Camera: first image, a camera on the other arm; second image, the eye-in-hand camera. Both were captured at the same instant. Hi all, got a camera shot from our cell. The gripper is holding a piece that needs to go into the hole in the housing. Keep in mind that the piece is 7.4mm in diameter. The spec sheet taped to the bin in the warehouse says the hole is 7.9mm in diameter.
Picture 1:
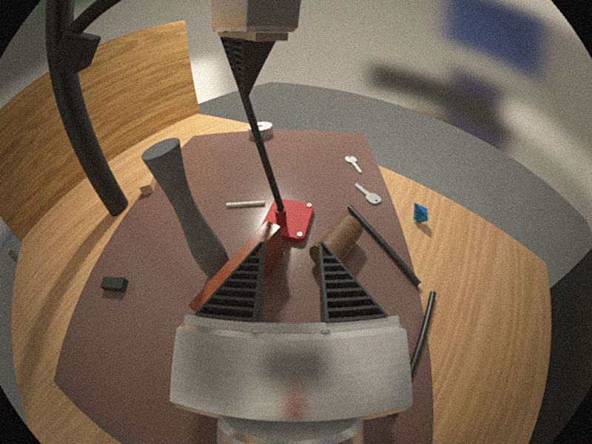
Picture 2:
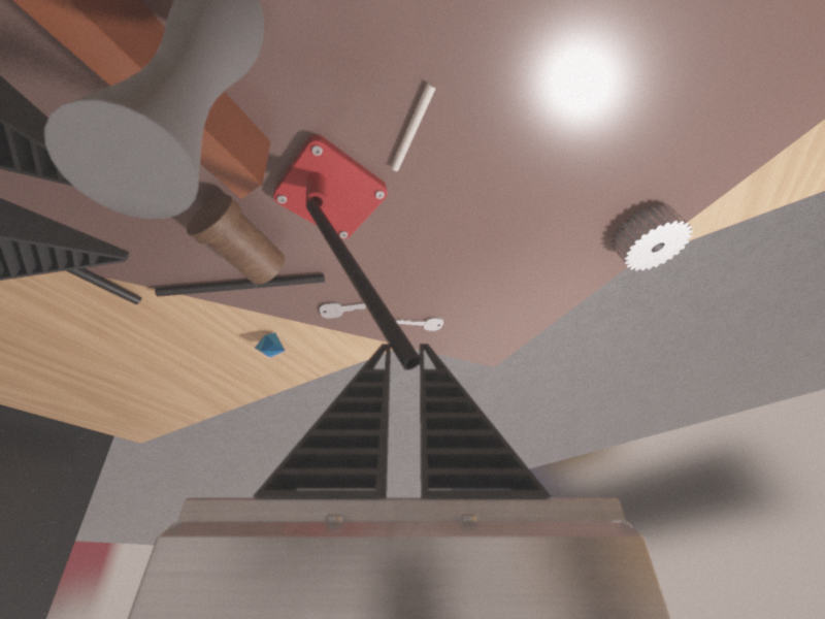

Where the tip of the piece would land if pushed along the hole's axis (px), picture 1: (281, 210)
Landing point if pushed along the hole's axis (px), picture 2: (312, 202)
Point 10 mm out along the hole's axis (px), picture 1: (279, 202)
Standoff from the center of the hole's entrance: 3.1 mm
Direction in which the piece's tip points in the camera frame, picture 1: [0.25, 0.81, 0.53]
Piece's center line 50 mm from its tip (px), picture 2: (339, 249)
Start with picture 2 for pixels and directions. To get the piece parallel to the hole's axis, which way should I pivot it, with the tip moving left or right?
Right
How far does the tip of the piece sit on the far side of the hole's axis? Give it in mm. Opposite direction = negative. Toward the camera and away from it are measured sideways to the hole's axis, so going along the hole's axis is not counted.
0.6
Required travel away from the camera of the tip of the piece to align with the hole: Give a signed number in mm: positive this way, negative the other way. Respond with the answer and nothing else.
-0.6
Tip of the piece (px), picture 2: (311, 205)
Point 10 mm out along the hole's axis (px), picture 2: (315, 211)
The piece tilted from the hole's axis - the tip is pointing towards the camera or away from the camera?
Away
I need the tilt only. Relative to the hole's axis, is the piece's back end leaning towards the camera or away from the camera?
Towards
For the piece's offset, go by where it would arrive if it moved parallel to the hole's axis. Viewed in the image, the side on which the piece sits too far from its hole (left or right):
Left
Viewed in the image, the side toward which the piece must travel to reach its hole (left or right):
Right
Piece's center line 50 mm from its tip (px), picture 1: (266, 164)
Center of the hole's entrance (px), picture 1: (280, 209)
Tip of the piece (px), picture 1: (281, 208)
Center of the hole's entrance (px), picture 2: (316, 202)
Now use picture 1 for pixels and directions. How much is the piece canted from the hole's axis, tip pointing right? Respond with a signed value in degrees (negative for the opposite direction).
12
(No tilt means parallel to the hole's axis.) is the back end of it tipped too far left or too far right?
left
